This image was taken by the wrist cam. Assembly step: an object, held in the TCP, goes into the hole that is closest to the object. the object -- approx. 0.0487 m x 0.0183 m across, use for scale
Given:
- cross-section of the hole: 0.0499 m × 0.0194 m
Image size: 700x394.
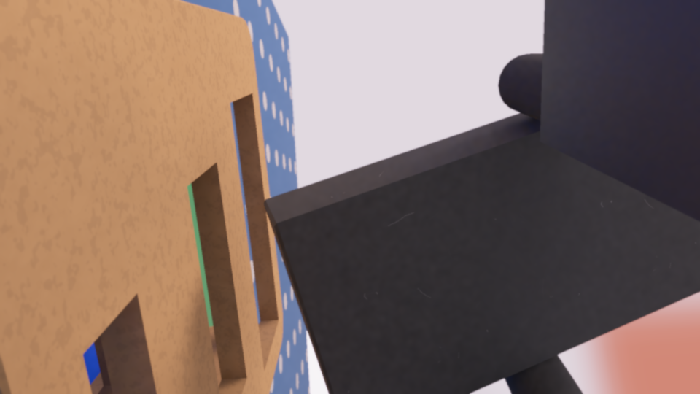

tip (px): (305, 322)
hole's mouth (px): (221, 297)
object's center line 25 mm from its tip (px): (417, 278)
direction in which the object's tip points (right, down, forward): [-0.93, 0.32, -0.18]
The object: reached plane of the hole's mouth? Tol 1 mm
no
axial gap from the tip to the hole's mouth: 15.5 mm
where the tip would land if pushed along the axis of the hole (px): (228, 326)
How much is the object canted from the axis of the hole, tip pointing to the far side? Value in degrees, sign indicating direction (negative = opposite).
-9
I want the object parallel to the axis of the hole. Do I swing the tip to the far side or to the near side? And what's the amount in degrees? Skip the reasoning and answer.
far side, 9°
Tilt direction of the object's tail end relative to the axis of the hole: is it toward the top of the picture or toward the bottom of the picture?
up
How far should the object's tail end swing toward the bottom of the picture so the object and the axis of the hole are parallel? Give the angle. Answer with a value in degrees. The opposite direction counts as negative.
+18
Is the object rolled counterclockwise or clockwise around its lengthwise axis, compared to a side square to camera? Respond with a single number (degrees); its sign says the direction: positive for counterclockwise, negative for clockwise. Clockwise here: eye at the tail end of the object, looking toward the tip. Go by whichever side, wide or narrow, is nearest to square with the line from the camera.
+28
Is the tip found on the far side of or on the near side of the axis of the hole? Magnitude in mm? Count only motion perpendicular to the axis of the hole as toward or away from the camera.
far side, 4.8 mm
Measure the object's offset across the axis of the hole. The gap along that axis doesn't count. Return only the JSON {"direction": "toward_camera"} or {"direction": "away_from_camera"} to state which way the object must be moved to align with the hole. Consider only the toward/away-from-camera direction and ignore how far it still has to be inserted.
{"direction": "toward_camera"}
